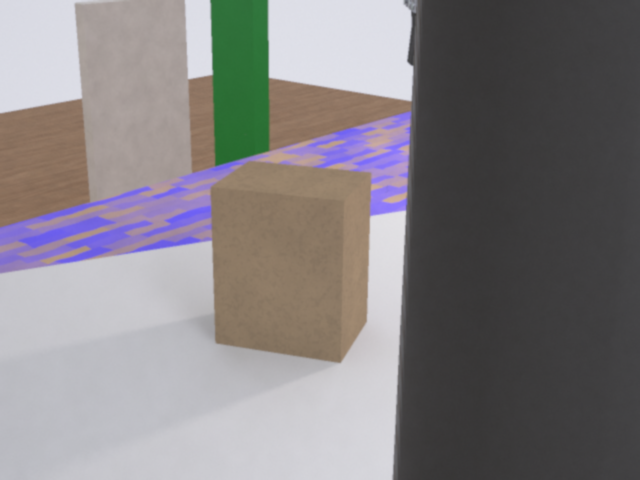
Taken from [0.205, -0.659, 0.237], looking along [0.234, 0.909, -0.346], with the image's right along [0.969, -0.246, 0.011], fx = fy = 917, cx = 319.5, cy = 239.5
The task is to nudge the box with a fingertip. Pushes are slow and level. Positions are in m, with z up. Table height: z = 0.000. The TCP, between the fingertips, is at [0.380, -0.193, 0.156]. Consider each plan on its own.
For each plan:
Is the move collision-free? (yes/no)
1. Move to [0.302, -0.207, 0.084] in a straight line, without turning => no
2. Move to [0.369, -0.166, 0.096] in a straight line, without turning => yes
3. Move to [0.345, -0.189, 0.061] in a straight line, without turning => no
